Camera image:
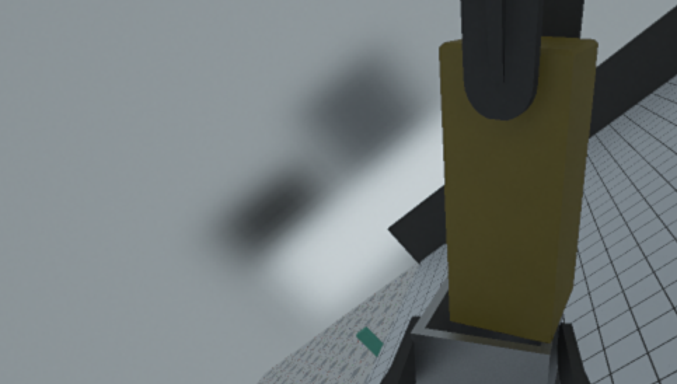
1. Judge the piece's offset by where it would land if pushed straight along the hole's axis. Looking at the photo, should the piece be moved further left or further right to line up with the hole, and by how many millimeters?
Further left, 6.2 mm
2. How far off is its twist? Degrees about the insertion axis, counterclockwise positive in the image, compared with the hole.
-6
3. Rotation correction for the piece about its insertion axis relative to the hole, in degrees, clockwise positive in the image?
-6
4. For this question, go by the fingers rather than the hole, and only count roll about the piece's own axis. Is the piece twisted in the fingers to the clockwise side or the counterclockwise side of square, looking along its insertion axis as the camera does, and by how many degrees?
the counterclockwise side, 3 degrees
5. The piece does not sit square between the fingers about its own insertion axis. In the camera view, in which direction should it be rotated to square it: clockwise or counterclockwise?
Clockwise
